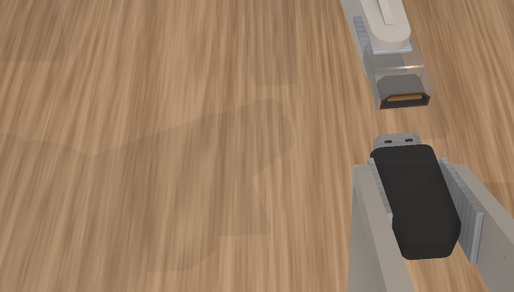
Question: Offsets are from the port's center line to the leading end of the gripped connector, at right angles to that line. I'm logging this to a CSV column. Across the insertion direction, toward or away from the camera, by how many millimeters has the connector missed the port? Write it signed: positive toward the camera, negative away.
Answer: -1
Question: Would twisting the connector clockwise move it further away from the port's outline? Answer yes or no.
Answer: No
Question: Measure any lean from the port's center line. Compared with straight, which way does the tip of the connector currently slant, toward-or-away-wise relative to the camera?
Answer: Away from the camera
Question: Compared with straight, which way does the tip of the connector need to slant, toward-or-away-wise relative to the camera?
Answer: Toward the camera
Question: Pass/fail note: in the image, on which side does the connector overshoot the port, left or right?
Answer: Left
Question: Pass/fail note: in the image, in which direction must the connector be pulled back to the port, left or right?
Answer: Right
